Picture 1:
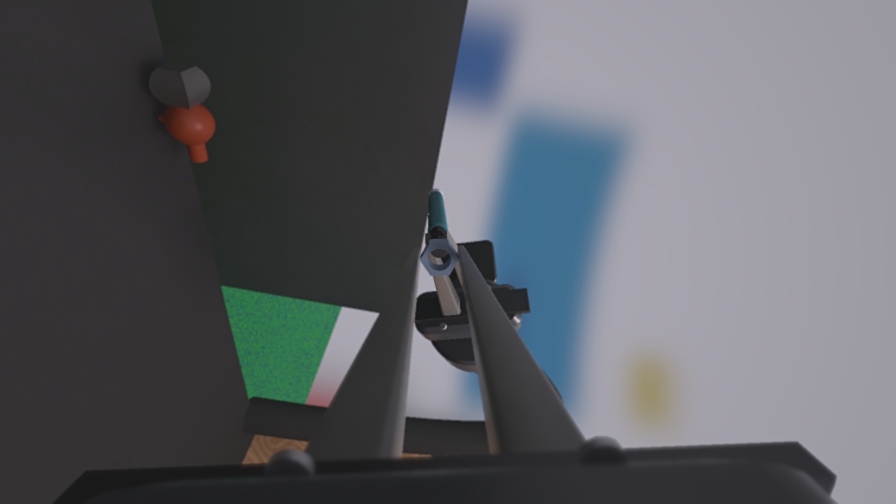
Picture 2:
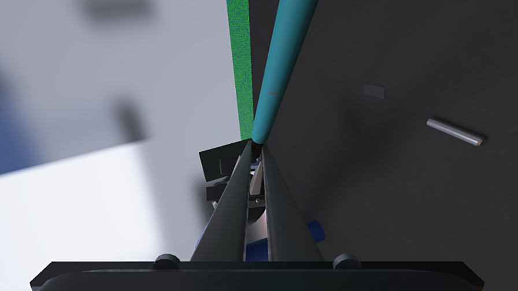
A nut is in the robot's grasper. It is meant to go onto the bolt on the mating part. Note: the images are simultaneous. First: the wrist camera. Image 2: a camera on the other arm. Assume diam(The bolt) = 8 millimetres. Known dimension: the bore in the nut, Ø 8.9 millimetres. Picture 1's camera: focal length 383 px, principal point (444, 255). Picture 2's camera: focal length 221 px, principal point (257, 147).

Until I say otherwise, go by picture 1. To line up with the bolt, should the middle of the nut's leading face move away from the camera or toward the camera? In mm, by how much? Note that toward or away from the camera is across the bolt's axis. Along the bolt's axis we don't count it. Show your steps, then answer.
Leading end at (439, 254), bolt at (438, 249)
Gap along the axis ≈ 13.5 mm
Pushed straight on, it lands at (438, 244)
Its miss has a component of 5.8 px toward the camera
Scale that way ≈ 2.2 px/mm
Offset = 5.8 / 2.2 = 2.6 mm
Final answer: away, 2.6 mm
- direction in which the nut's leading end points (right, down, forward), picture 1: [-0.02, -0.33, 0.95]
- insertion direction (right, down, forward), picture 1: [-0.03, -0.33, 0.94]
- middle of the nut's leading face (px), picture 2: (252, 158)
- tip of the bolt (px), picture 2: (254, 154)
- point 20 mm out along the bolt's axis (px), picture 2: (251, 164)
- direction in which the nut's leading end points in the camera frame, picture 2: [0.12, -0.42, -0.90]
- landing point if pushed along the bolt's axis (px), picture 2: (254, 151)

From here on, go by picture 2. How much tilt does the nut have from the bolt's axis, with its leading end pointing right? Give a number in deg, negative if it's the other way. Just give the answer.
0

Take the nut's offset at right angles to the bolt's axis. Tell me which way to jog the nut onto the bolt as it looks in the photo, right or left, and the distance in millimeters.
Right, 0.9 millimeters
